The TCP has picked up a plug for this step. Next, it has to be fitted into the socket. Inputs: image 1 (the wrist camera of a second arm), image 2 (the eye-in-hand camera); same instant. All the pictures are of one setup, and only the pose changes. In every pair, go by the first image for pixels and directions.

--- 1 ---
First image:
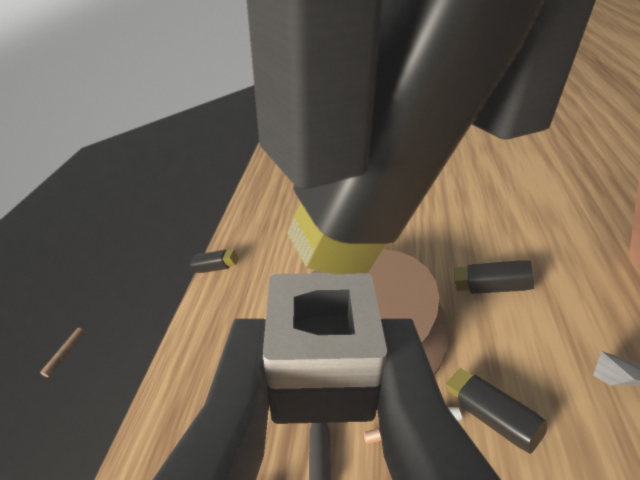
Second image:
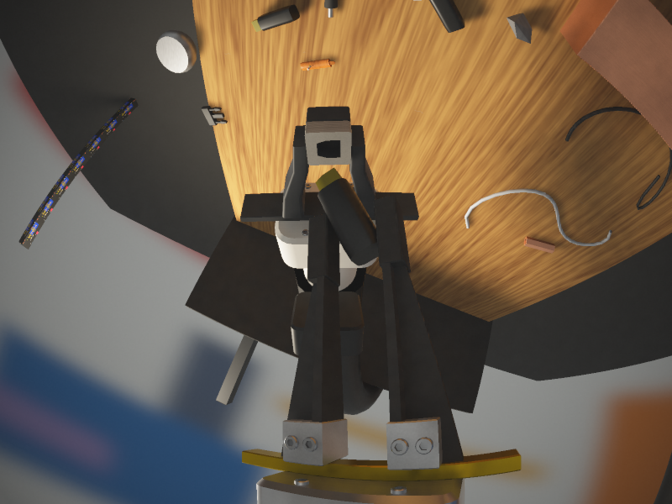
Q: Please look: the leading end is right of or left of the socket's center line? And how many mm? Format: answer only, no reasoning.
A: 0 mm

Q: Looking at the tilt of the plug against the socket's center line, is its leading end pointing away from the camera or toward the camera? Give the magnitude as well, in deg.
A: toward, 2°
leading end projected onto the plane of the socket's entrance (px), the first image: [323, 322]

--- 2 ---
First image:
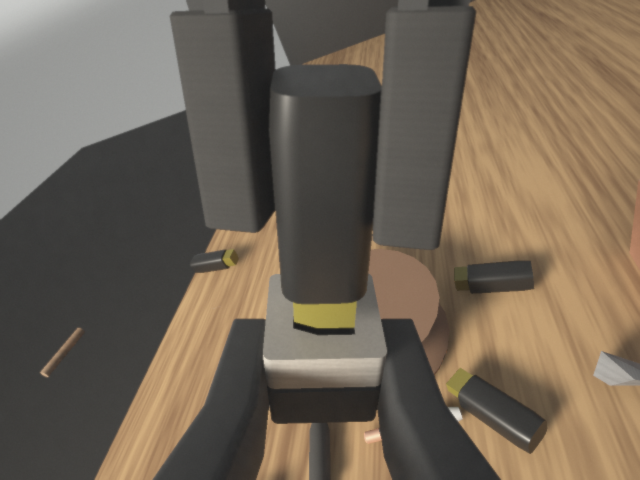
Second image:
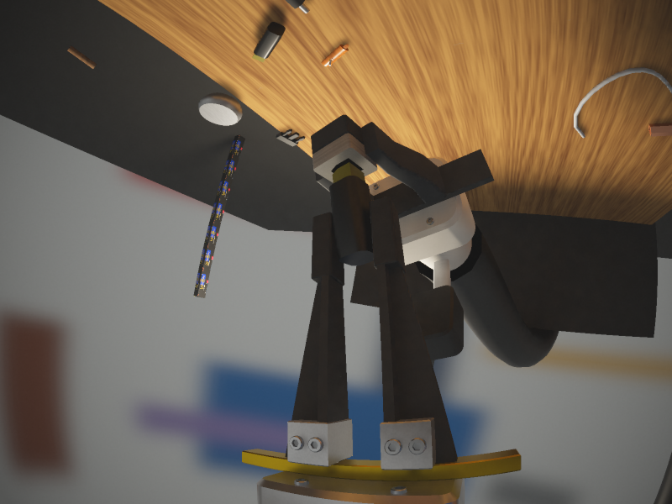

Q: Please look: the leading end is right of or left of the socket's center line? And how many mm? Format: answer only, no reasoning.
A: 0 mm

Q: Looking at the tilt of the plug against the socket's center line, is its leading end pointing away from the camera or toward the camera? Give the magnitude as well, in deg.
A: 0°
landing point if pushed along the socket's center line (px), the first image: [322, 312]

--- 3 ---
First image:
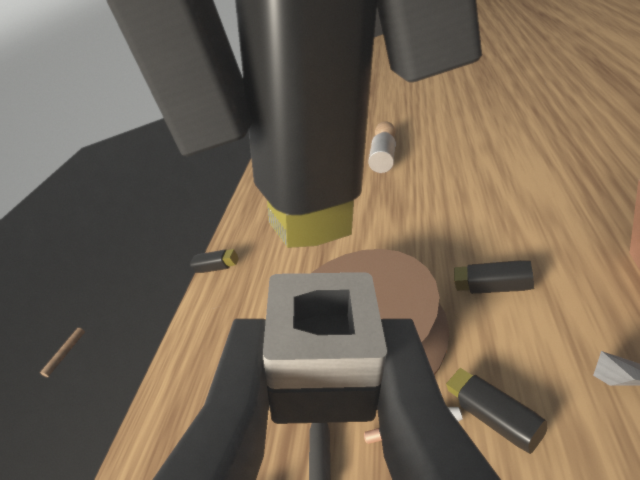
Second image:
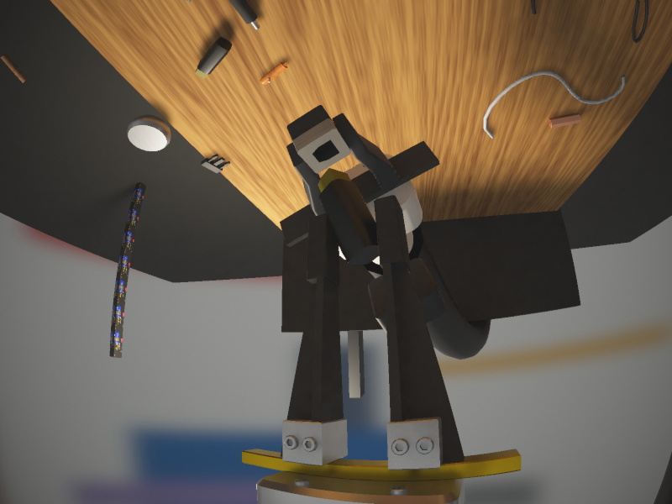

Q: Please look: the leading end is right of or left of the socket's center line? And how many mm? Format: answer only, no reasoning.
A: left, 3 mm

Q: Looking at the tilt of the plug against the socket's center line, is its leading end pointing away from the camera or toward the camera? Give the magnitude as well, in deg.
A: 0°
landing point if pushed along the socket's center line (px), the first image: [308, 301]

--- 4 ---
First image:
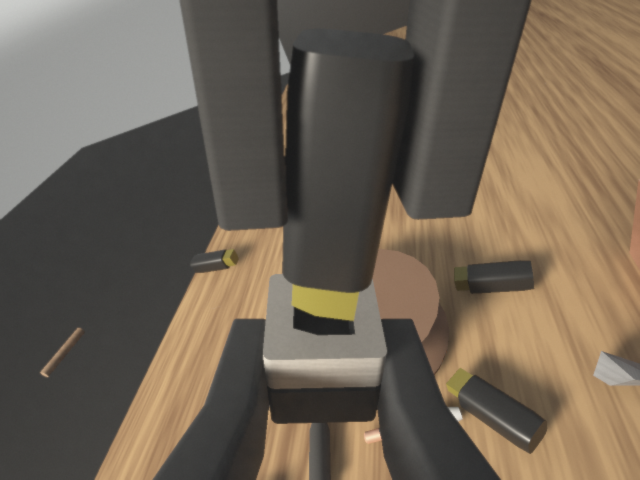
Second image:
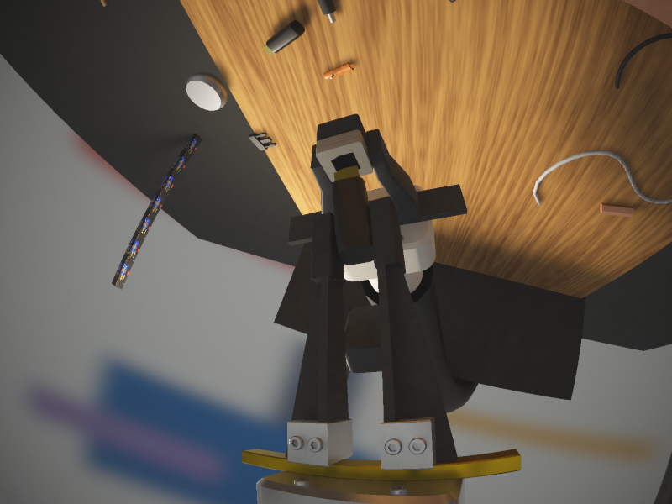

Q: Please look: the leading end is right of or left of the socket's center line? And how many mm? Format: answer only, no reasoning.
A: 0 mm

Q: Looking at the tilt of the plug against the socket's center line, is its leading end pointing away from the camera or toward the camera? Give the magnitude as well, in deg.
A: 0°
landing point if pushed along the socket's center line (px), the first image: [324, 318]
